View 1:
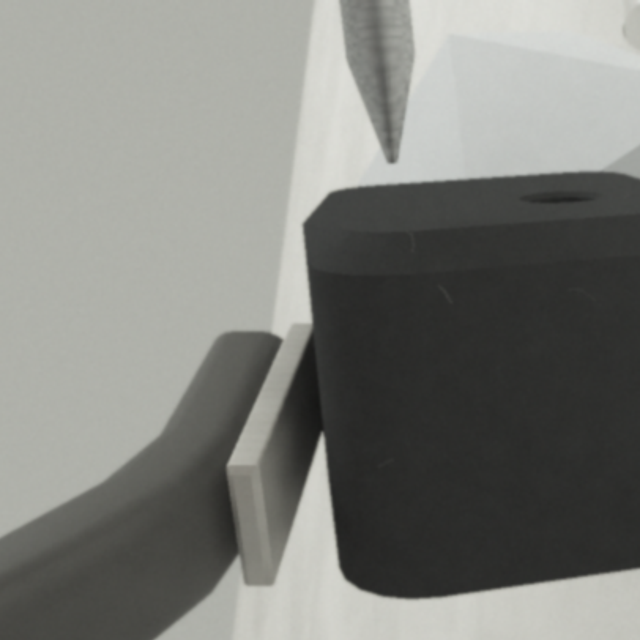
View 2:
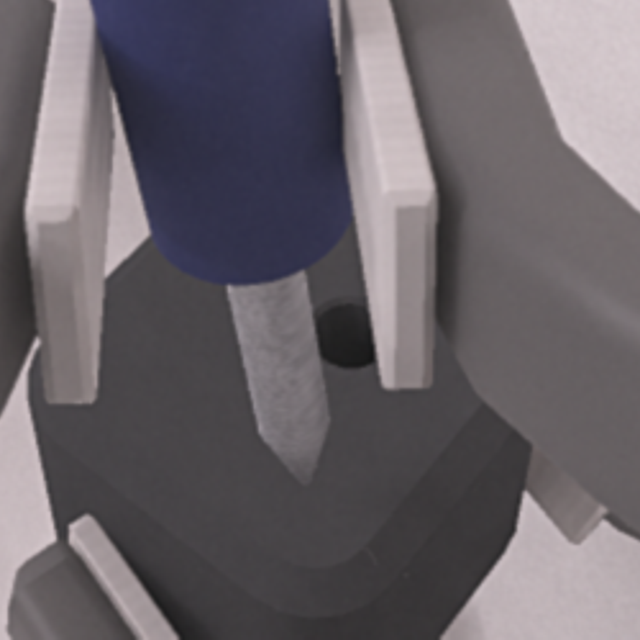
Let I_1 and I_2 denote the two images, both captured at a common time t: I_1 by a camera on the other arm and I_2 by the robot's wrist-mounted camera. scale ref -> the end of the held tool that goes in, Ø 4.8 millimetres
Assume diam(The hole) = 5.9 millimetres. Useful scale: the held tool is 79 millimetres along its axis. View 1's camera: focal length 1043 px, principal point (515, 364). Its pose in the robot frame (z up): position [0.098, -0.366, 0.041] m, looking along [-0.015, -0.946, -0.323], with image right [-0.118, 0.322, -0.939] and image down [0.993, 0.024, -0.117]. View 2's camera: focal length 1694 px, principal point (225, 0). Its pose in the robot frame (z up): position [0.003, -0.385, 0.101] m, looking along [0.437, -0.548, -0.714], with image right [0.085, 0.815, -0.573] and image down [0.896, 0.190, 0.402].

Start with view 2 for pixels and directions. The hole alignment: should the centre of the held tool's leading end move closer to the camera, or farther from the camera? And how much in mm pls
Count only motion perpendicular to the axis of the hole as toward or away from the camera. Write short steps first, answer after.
View 2: tip at (305, 480), hole at (350, 332)
View 1: tip at (392, 163), hole at (561, 197)
Let g be the gap along the axis, d the offset away from view 2's camera, and s the offset to the right in view 2
s ≈ -3.0 mm
In view 2 it looks -10.2 mm out along the axis: 0.55 g + 0.83 d + 0.02 s = -10.2
In view 1 it looks 2.7 mm out along the axis: 0.99 g + 0.1 d - 0.08 s = 2.7
Solving: g = 4.0 mm, d = -14.9 mm
So: Farther, 14.9 mm
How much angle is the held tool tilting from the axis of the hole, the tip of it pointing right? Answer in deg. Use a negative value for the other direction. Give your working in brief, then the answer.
Tip at (305, 480)
30 mm back along its center line: (248, 191)
If it were straight, that would be at (308, 214)
The difference has a component of 60.8 px left
At about 17.55 px/mm, that's 60.8 / 17.55 = 3.5 mm
Its tail end leans asin(3.5 / 30) = 7° that way, so its tip points right
So: 7
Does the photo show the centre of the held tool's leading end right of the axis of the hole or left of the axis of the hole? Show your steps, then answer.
Tip at (305, 480), hole at (350, 332)
Gap along the axis ≈ 4.0 mm
Pushed straight in, it lands at (305, 509)
Its miss has a component of 40.2 px left
Scale that way ≈ 13.58 px/mm
Offset = 40.2 / 13.58 = 3.0 mm
So: Left
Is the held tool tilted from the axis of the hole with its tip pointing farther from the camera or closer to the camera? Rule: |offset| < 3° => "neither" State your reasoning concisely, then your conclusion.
If it were straight, the held tool would be seen about 29° from end-on
It's seen about 33° from end-on
Its tail end leans 33 - 29 = 4° farther from the camera, so its tip points closer to the camera
So: Closer
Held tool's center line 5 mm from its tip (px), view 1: (384, 90)
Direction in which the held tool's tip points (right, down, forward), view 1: [0.09, 0.98, 0.17]
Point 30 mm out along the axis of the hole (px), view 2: (361, 69)
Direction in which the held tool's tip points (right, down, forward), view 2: [0.14, 0.74, 0.66]
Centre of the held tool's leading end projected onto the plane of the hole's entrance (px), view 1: (396, 221)
